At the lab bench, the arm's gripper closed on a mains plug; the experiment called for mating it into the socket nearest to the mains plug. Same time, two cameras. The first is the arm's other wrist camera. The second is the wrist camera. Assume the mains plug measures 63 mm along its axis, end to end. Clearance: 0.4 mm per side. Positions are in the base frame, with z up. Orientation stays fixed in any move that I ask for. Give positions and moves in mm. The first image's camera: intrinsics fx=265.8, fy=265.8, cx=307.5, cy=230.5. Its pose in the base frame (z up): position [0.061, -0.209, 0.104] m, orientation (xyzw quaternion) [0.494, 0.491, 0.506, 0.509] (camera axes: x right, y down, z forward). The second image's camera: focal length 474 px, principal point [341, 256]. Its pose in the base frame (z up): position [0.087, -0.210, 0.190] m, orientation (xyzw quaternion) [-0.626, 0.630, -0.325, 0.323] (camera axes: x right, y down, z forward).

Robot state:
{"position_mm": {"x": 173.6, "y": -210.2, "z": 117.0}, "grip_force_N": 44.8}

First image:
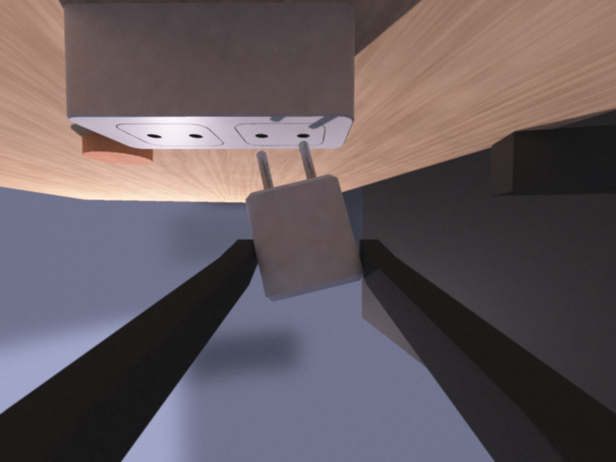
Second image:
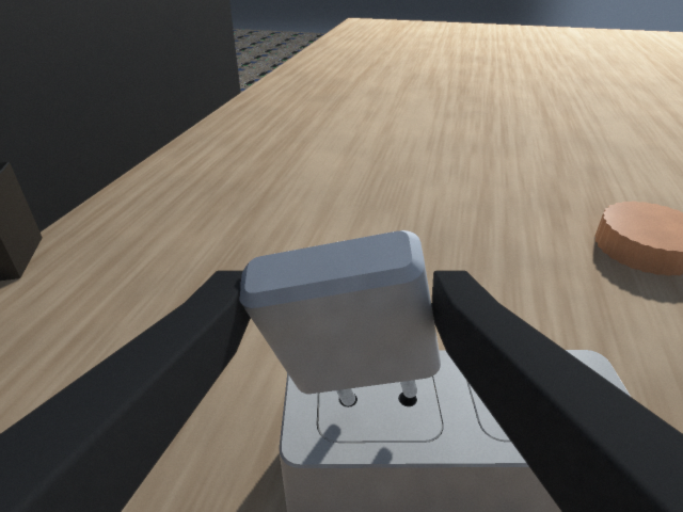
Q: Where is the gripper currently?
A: {"x": 173.6, "y": -210.2, "z": 117.0}
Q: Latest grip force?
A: 44.8 N
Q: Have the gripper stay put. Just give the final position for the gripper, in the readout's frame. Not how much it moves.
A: {"x": 173.6, "y": -210.2, "z": 117.0}
